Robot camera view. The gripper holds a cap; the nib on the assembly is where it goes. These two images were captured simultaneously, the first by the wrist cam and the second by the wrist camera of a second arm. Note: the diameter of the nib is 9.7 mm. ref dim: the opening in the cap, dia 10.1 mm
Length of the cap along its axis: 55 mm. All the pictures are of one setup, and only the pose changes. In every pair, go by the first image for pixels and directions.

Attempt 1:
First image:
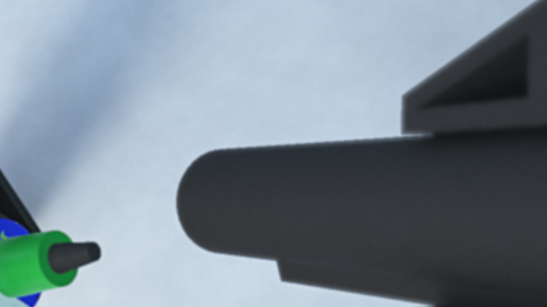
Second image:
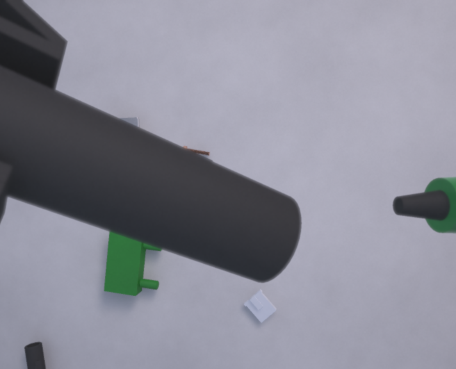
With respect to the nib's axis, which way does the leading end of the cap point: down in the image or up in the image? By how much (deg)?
up, 8°
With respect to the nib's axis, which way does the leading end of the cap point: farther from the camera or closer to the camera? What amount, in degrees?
farther, 25°
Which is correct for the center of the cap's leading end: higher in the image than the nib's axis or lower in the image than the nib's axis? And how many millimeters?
higher, 3.2 mm

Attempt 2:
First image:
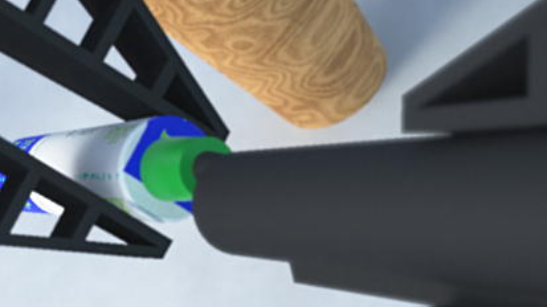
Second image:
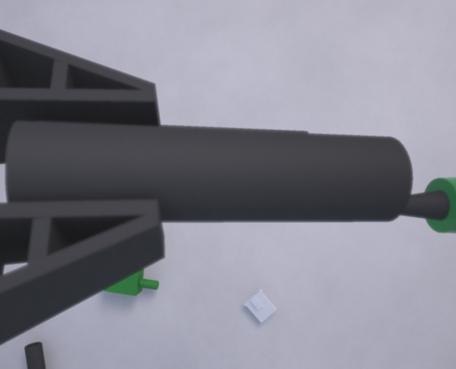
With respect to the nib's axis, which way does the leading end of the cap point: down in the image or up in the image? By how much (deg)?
0°
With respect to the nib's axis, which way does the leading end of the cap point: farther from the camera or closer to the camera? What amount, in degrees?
farther, 3°
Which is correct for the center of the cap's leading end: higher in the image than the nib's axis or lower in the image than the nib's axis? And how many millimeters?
lower, 4.7 mm

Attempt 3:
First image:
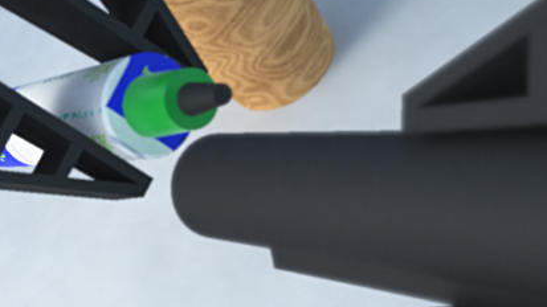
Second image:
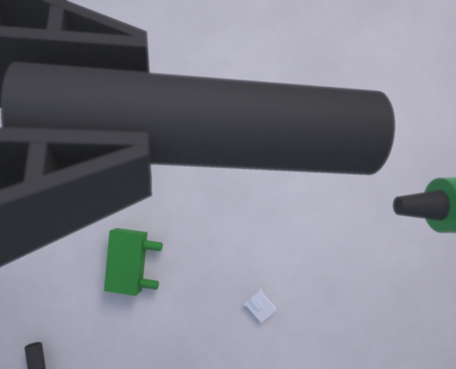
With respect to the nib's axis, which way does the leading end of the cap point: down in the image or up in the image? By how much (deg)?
up, 3°
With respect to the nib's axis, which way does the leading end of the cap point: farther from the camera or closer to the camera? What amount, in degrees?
farther, 1°
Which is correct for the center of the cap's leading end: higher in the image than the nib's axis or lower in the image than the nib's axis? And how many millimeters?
lower, 11.9 mm
